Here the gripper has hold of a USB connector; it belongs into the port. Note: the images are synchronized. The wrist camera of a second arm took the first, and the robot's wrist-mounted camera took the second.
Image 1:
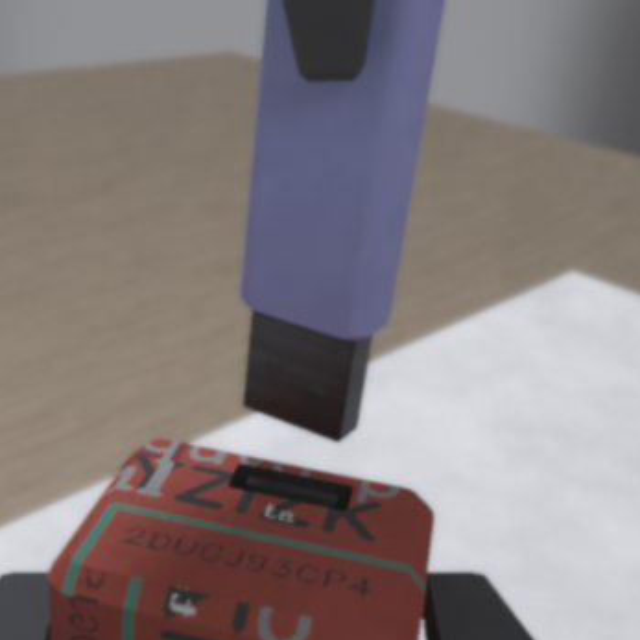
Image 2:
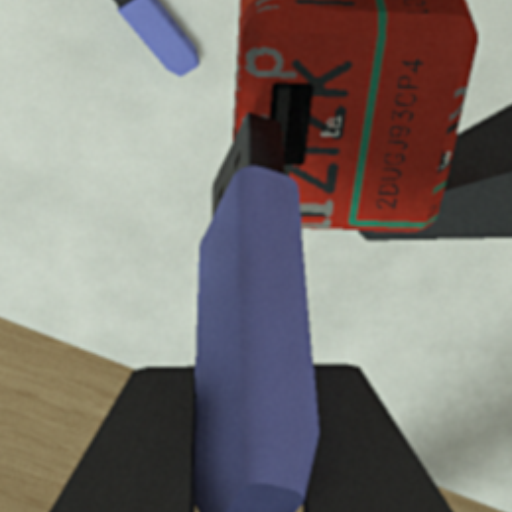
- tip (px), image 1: [299, 418]
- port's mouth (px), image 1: [291, 486]
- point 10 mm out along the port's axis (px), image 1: [302, 401]
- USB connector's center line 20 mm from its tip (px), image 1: [323, 236]
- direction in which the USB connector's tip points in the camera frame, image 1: [-0.09, 0.86, 0.50]
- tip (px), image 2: [246, 153]
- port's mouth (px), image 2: [289, 125]
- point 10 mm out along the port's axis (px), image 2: [292, 173]
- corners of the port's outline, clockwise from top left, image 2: [271, 81], [314, 83], [305, 166], [265, 164]
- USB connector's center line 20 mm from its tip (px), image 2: [248, 264]
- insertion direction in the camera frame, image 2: [0.00, -0.66, 0.75]
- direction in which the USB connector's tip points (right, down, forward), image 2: [0.00, -0.66, 0.75]
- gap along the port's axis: 5 mm
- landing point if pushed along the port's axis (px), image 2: [245, 129]
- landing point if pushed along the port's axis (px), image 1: [293, 460]
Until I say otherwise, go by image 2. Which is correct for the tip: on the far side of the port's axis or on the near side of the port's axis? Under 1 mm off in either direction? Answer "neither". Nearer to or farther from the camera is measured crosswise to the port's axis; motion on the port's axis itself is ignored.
neither
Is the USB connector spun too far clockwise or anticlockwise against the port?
clockwise
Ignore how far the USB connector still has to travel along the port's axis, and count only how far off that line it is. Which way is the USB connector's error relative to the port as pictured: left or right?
Left
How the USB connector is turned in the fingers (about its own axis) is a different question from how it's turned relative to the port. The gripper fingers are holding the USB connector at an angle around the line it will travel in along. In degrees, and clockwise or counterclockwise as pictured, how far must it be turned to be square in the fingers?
22.9 degrees, counterclockwise
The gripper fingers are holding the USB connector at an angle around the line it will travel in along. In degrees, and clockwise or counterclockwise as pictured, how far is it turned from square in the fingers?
22.9 degrees, clockwise
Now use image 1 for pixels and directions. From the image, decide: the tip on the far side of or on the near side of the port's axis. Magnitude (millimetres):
6 mm to the far side
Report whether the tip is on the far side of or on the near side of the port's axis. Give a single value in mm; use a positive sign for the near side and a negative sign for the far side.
-6
